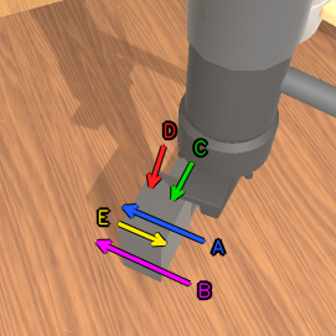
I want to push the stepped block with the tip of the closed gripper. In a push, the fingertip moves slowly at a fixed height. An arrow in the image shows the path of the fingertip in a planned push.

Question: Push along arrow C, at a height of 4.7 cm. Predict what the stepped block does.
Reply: It slides along with almost no turn.
